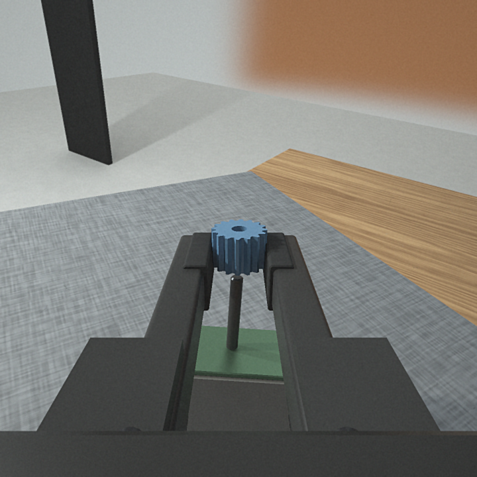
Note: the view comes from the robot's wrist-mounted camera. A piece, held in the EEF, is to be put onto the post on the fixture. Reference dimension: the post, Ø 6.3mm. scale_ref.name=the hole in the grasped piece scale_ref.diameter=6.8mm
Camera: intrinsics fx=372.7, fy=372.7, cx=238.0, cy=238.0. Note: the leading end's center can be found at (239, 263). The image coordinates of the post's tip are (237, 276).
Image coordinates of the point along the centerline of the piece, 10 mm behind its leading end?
(239, 242)
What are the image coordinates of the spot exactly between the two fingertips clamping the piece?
(238, 252)
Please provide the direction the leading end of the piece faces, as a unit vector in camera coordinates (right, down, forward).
[0.00, 0.92, 0.39]
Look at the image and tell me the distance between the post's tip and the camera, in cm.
18.6 cm
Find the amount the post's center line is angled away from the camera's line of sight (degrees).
61°
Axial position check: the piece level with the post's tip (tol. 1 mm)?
No
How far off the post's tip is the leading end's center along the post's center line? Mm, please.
14.4 mm
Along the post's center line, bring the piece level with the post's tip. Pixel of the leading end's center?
(237, 290)
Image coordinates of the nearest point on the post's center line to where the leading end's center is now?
(239, 250)
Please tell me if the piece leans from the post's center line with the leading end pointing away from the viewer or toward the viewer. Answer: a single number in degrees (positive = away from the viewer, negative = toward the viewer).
0
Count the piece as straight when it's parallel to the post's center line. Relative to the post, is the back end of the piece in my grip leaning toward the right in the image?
No
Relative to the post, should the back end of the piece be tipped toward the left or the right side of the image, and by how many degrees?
Toward the right side, 4 degrees
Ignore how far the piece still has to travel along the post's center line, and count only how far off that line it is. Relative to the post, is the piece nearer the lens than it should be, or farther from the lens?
Nearer
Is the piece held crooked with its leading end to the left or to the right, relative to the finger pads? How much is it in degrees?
0°
